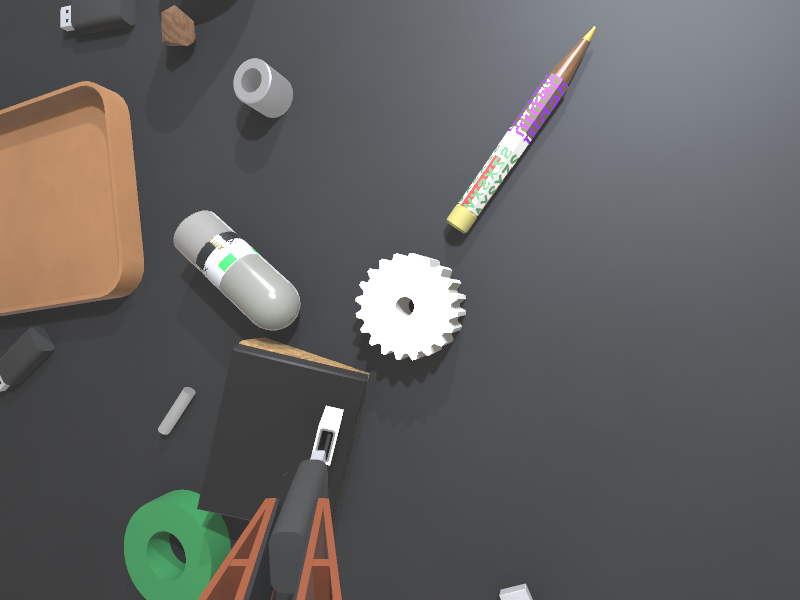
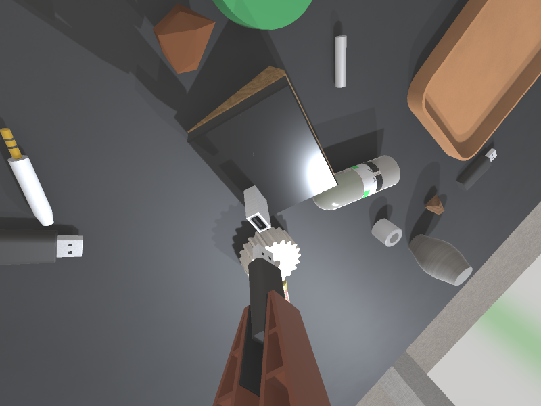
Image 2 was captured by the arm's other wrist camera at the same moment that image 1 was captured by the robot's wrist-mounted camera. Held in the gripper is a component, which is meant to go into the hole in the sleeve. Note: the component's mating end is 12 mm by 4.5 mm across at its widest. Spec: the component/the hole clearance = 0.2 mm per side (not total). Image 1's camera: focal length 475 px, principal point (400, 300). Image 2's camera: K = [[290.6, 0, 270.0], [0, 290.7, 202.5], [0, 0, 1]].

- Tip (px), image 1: (319, 465)
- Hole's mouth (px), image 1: (324, 445)
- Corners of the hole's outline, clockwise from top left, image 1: (322, 429), (333, 432), (326, 460), (315, 458)
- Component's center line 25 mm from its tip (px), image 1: (306, 506)
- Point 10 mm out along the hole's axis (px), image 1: (321, 455)
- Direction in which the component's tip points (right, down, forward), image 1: [0.00, -0.17, 0.98]
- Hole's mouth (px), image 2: (259, 222)
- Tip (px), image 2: (262, 250)
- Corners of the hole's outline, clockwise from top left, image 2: (250, 218), (257, 215), (267, 226), (260, 230)
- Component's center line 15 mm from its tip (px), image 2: (265, 272)
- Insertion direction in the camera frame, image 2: [-0.13, -0.68, 0.72]
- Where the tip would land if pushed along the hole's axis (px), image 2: (259, 224)
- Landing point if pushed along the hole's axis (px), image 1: (326, 443)
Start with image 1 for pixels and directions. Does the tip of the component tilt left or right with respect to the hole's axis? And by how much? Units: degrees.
1° right
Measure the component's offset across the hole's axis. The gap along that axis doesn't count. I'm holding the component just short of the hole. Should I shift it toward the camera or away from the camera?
I should shift it away from the camera.
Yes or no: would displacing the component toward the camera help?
No
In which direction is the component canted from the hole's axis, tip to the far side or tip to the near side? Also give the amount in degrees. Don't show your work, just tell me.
5° to the near side
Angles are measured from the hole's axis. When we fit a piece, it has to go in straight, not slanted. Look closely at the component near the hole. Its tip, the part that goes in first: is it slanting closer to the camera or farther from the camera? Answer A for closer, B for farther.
A
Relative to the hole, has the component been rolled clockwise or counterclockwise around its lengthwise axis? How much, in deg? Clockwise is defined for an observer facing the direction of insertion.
14° counterclockwise
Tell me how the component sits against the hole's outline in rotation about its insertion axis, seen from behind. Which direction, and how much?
Counterclockwise, 14 degrees
